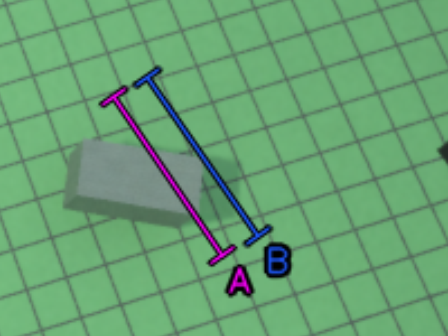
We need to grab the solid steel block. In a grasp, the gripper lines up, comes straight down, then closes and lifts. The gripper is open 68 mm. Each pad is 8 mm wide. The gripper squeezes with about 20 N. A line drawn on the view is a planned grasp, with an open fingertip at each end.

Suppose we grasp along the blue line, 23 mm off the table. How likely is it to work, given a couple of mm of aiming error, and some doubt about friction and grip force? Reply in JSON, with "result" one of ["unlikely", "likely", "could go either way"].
{"result": "unlikely"}
